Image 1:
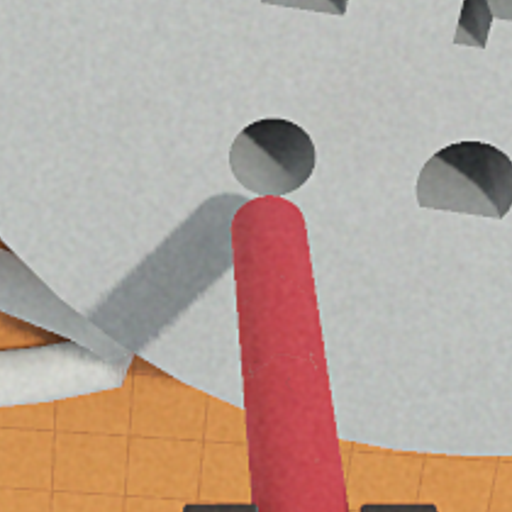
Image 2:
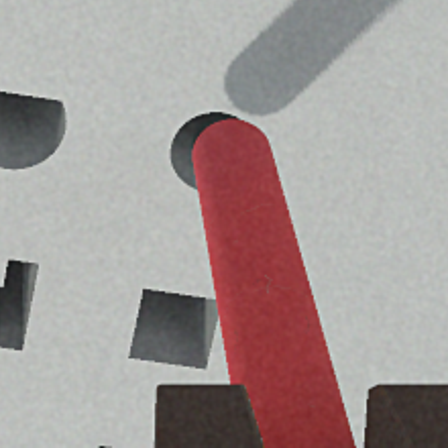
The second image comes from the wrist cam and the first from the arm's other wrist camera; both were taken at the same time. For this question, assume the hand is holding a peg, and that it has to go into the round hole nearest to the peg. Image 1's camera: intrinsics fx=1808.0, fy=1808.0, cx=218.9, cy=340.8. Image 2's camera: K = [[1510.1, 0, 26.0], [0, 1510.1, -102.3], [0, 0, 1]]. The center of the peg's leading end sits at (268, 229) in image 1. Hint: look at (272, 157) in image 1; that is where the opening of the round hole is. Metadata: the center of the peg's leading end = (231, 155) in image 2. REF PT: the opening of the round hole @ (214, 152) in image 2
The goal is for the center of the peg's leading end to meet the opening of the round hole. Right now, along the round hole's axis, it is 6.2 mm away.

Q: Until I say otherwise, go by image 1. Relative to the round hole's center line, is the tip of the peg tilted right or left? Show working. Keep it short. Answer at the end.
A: Tip at (268, 229)
30 mm back along its center line: (295, 467)
If it were straight, that would be at (280, 469)
The difference has a component of 15.7 px right
At about 16.83 px/mm, that's 15.7 / 16.83 = 0.9 mm
Its rear end leans asin(0.9 / 30) = 2° that way, so its tip points left
Final answer: left
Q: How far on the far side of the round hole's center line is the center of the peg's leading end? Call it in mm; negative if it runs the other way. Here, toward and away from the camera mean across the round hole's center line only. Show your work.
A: Image 1: tip at (268, 229), round hole at (272, 157)
Image 2: tip at (231, 155), round hole at (214, 152)
Let g be the gap along the axis, d the offset away from image 1's camera, and s the offset to the right in image 1
s ≈ -0.6 mm
In image 1 it looks 5.2 mm out along the axis: 0.44 g + 0.9 d = 5.2
In image 2 it looks 0.5 mm out along the axis: 0.45 g - 0.87 d - 0.19 s = 0.5
Solving: g = 6.2 mm, d = 2.8 mm
Final answer: 2.8
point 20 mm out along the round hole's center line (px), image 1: (279, 291)
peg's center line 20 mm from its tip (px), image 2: (266, 310)
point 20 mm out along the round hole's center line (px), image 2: (252, 294)
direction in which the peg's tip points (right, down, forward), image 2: [0.03, -0.28, 0.96]
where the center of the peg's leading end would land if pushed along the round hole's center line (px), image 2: (220, 118)
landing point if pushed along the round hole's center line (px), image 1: (266, 190)
